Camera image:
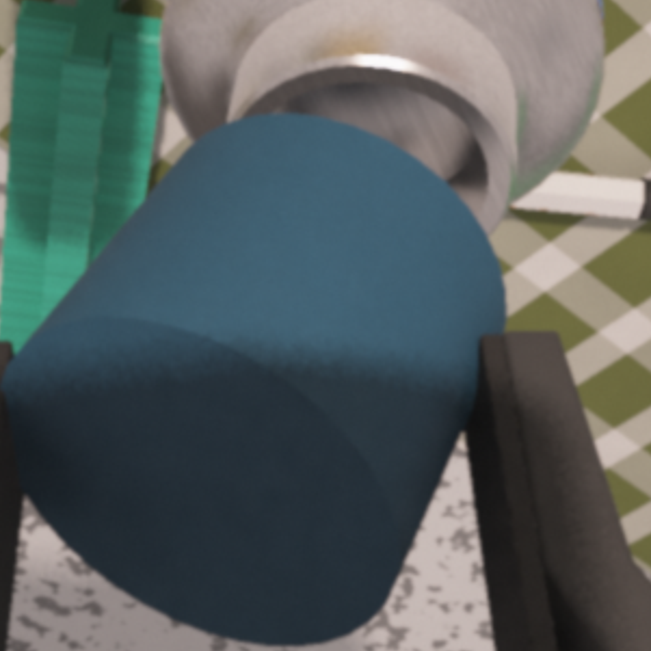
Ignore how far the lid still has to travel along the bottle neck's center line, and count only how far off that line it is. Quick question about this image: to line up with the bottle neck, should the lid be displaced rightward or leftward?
It should be displaced rightward.

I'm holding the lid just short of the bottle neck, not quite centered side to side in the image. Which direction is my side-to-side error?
Leftward.

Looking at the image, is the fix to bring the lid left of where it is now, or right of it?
The fix is to bring it right.

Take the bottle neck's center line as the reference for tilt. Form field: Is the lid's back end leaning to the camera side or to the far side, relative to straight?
The back end leans 4.8° to the camera side.

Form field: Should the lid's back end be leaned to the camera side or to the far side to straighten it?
The back end should be leaned 4.8° to the far side.

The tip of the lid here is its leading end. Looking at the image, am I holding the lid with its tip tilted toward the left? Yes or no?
No

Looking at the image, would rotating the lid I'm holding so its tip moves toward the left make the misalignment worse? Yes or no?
No

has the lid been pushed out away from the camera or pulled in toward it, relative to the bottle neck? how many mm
pushed out away from the camera, 1.8 mm
